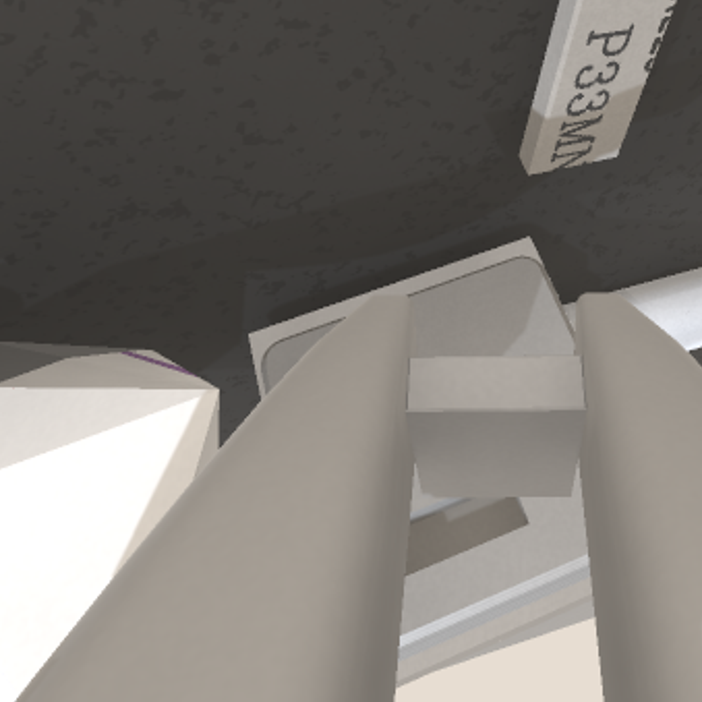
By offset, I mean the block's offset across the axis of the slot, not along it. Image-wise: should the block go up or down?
Up
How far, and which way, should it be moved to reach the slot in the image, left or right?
6.4 mm left
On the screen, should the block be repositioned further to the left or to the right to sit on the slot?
It should be repositioned further to the left.
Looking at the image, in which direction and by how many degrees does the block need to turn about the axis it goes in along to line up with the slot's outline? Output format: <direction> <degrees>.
counterclockwise 20
